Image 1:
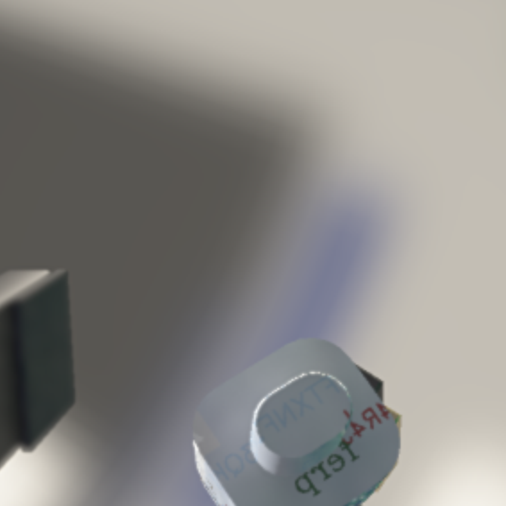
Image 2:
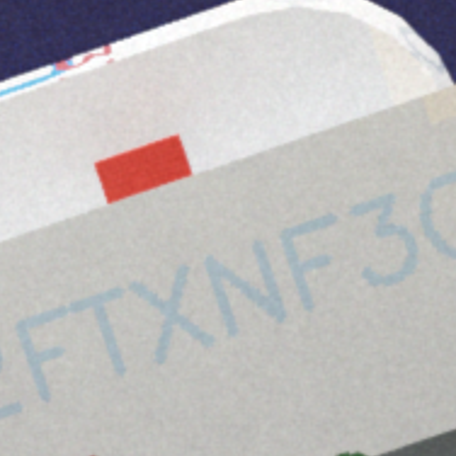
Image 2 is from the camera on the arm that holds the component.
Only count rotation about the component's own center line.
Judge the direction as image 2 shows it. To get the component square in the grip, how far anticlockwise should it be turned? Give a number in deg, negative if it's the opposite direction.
-20
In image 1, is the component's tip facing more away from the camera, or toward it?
Toward
